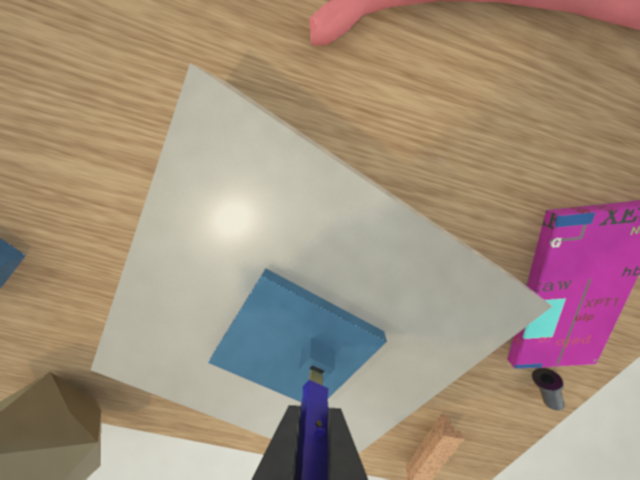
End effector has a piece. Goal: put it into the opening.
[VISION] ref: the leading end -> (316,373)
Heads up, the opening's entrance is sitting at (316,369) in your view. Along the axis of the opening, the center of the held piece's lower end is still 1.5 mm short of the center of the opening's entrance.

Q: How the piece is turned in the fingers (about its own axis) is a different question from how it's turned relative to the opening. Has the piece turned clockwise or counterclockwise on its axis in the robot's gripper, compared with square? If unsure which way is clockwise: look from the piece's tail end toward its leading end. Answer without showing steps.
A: Clockwise

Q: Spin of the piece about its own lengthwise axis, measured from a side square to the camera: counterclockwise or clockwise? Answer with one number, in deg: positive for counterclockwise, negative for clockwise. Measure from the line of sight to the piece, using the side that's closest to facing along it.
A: -30
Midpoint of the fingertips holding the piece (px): (314,411)
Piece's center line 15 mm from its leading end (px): (314,416)
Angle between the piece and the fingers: 0°
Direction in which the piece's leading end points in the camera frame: [0.03, -0.40, 0.91]
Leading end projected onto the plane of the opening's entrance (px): (316,369)
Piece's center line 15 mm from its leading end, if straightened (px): (314,416)
